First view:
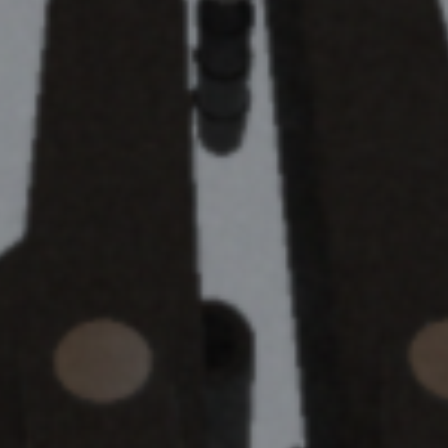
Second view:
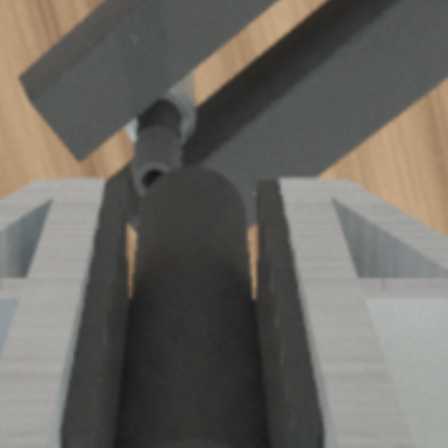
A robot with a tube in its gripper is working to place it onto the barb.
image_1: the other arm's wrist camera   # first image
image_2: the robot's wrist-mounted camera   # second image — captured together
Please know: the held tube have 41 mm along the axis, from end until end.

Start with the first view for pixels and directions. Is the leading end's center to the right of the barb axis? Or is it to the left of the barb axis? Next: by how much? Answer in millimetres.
0.5 mm left
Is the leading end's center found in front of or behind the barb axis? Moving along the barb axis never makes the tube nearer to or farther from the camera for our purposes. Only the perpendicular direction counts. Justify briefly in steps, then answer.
The first view: leading end at (207, 340), barb at (220, 135)
The second view: leading end at (192, 216), barb at (154, 181)
Let g be the gap along the axis, d the offset away from the first view's camera, and s the offset to the right in the first view
s ≈ -0.5 mm
In the first view it looks 14.6 mm out along the axis: 0.55 g - 0.83 d = 14.6
In the second view it looks 2.2 mm out along the axis: 0.29 g + 0.7 d + 0.66 s = 2.2
Solving: g = 19.7 mm, d = -4.5 mm
Answer: in front
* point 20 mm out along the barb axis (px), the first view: (215, 287)
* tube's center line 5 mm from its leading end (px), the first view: (205, 375)
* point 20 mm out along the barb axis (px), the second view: (147, 266)
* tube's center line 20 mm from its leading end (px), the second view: (192, 328)
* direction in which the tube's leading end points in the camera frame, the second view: [0.00, -0.15, 0.99]
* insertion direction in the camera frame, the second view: [0.00, -0.15, 0.99]
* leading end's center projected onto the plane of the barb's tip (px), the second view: (192, 140)
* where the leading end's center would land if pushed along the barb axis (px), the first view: (211, 192)
